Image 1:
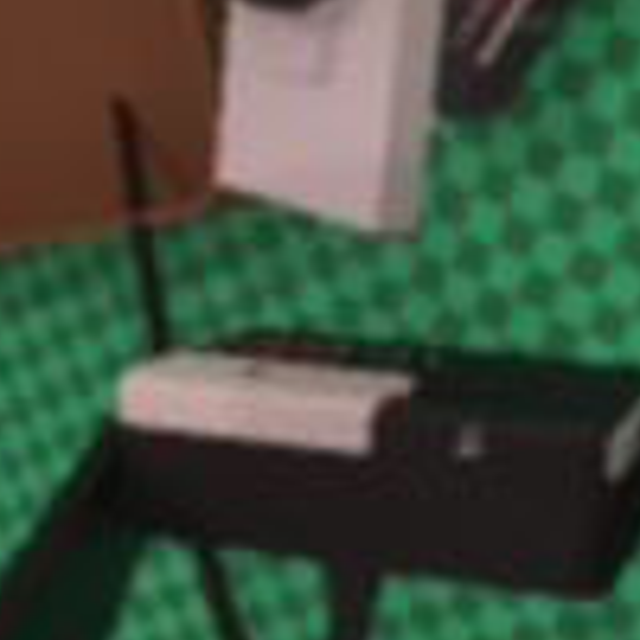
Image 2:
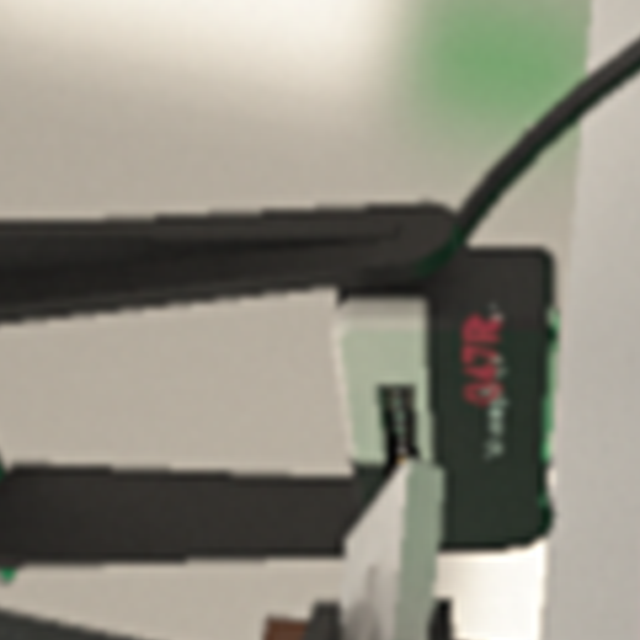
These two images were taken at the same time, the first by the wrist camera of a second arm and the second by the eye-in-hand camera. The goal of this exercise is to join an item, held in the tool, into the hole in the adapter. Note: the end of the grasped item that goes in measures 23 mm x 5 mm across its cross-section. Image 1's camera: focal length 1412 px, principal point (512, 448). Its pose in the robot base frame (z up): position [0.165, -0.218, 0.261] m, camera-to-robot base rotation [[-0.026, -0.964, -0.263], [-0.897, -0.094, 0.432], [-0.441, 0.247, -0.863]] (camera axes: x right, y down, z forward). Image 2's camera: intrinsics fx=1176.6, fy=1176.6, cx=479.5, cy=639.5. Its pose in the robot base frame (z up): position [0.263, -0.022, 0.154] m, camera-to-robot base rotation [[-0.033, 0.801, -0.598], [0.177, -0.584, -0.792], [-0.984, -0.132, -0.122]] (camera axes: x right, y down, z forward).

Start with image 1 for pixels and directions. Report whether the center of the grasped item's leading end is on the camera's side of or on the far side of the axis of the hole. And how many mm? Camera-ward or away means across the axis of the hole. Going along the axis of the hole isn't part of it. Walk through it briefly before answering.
Image 1: leading end at (312, 207), hole at (358, 381)
Image 2: leading end at (392, 505), hole at (400, 440)
Let g be the gap along the axis, d the offset away from image 1's camera, and s the offset to the right in image 1
s ≈ -4.6 mm
In image 1 it looks 16.4 mm out along the axis: 0.98 g + 0.22 d = 16.4
In image 2 it looks -0.5 mm across the axis (right is positive): 0.88 d + 0.48 s = -0.5
Solving: g = 16.3 mm, d = 1.9 mm
So: 1.9 mm to the far side

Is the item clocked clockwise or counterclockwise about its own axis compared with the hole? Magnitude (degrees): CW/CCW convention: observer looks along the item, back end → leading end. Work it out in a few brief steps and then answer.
Across its leading end, its midline runs from (292, 207) to (332, 206)
Matched to the hole, that would run from (301, 210) to (323, 204)
So it's rolled about 26° clockwise
So: 26° clockwise

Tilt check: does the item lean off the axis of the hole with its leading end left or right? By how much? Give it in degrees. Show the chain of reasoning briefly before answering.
Leading end at (312, 207)
10 mm back along its center line: (322, 99)
If it were straight, that would be at (313, 98)
The difference has a component of 9.1 px right
At about 10.91 px/mm, that's 9.1 / 10.91 = 0.8 mm
Its back end leans asin(0.8 / 10) = 5° that way, so its leading end points left
So: 5° left

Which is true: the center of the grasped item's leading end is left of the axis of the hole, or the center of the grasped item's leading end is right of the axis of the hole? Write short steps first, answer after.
Leading end at (312, 207), hole at (358, 381)
Gap along the axis ≈ 16.4 mm
Pushed straight in, it lands at (310, 376)
Its miss has a component of 47.6 px left
Scale that way ≈ 10.36 px/mm
Offset = 47.6 / 10.36 = 4.6 mm
So: left
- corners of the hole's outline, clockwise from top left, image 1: (233, 374), (258, 364), (483, 388), (466, 401)
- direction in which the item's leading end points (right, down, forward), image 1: [-0.14, 0.94, 0.31]
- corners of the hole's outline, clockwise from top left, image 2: (374, 383), (415, 383), (423, 492), (387, 492)
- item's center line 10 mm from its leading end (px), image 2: (387, 568)
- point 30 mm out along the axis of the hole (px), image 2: (389, 607)
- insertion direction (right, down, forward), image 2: [0.01, -0.84, 0.54]
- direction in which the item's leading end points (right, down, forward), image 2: [0.04, -0.89, 0.45]
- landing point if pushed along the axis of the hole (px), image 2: (398, 417)
